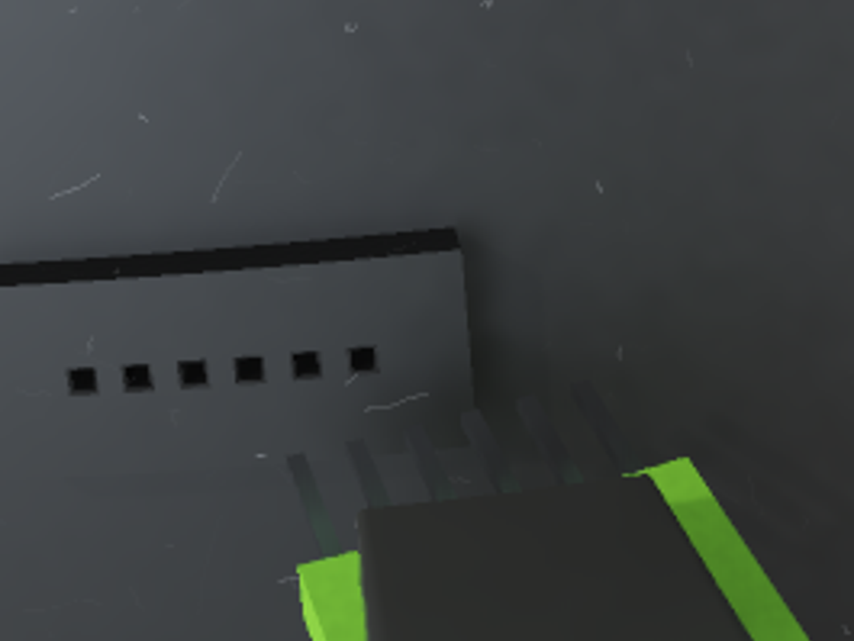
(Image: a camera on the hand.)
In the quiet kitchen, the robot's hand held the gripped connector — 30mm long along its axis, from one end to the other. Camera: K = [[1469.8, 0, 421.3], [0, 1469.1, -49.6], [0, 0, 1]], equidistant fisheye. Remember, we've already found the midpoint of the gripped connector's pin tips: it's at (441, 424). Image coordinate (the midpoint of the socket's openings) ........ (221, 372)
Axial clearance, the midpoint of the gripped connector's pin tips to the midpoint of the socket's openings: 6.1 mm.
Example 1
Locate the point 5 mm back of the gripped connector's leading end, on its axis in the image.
(471, 485)

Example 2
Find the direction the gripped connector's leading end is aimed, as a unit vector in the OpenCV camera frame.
[-0.33, -0.45, 0.83]

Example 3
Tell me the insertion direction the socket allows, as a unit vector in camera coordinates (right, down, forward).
[-0.05, -0.09, 0.99]

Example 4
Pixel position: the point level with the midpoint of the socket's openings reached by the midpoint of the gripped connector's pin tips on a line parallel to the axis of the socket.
(434, 385)

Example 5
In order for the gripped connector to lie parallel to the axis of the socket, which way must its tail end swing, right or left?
Left

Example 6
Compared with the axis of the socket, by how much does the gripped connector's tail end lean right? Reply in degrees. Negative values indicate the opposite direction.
+16.8

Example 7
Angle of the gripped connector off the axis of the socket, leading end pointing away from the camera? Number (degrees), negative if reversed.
-21.9

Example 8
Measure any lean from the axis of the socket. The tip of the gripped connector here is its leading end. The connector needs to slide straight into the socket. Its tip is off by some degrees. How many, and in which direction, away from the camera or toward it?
21.9 degrees, toward the camera.

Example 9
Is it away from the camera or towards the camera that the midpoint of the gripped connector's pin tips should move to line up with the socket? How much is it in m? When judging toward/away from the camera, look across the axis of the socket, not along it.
0.0006 m towards

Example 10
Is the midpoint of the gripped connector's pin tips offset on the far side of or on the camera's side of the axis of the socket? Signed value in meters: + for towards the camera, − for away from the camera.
-0.0006

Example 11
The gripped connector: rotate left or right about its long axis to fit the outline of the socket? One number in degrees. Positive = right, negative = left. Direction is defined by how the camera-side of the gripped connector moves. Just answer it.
0.0

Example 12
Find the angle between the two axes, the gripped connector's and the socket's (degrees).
27.3
